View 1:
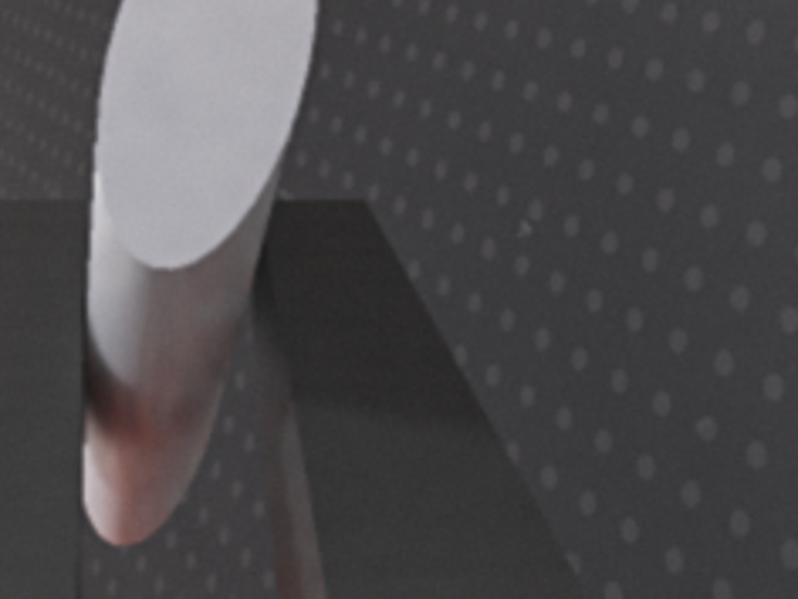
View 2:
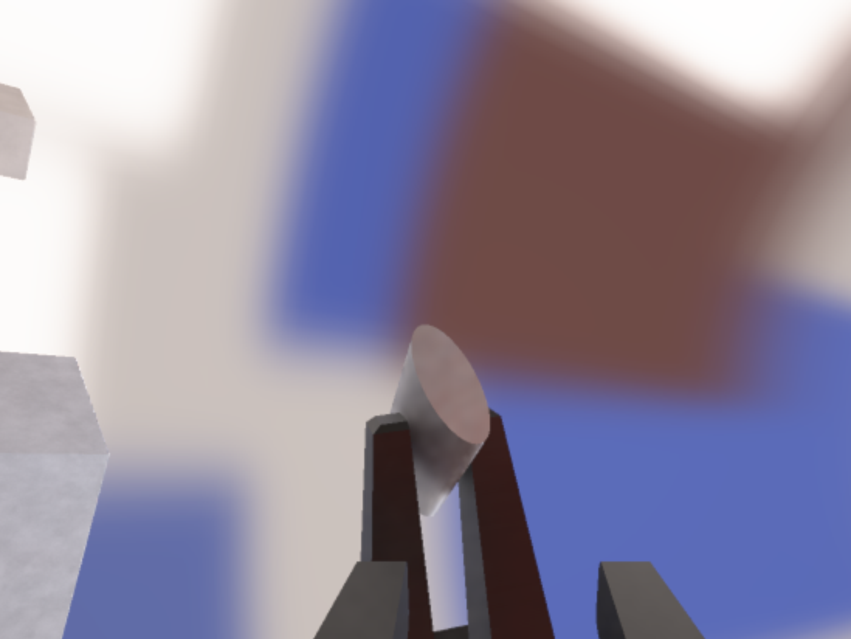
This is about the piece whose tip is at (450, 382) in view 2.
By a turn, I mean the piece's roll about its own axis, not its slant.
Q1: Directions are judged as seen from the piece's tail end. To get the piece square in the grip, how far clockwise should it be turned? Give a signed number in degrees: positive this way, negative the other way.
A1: -15
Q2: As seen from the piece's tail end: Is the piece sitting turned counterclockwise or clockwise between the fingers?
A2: clockwise
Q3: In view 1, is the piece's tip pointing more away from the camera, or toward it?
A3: away
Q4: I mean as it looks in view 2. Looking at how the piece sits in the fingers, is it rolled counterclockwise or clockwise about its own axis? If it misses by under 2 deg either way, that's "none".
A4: counterclockwise
